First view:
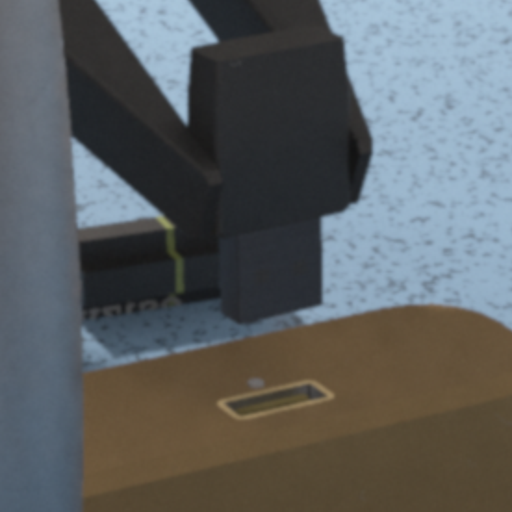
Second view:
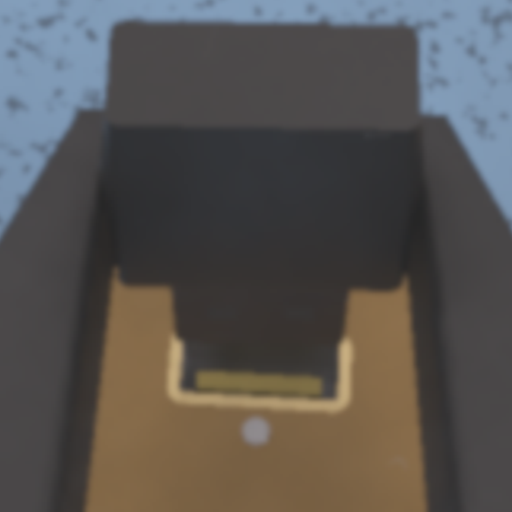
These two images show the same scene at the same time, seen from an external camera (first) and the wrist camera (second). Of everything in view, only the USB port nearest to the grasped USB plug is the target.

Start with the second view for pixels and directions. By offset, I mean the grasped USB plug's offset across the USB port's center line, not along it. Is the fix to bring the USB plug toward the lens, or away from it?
Away from the lens, 1 mm.
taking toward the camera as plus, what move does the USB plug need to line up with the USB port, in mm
-1 mm
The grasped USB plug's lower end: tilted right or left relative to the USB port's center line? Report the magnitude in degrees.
right, 0.1 degrees
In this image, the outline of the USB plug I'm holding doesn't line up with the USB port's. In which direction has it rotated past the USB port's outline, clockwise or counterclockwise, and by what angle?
Counterclockwise, 2.4°.
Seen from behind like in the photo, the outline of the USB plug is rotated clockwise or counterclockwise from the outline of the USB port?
counterclockwise
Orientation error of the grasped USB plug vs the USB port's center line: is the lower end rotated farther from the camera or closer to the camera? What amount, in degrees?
farther, 1.0 degrees
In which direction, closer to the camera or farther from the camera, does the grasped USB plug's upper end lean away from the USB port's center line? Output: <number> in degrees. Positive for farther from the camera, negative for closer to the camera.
-1.0
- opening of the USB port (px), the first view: (275, 400)
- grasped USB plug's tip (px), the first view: (272, 310)
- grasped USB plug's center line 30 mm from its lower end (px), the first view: (268, 72)
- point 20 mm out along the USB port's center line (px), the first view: (274, 248)
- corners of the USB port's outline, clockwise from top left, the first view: (222, 403), (310, 383), (329, 396), (240, 417)
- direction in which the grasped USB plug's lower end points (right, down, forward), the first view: [0.00, 0.92, 0.39]
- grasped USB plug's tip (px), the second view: (259, 315)
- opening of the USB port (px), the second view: (259, 367)
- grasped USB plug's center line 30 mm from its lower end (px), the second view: (263, 106)
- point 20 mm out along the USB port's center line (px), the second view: (262, 252)
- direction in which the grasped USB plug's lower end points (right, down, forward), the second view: [-0.01, 0.53, 0.85]
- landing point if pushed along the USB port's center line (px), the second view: (258, 378)
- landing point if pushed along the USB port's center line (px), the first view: (272, 397)
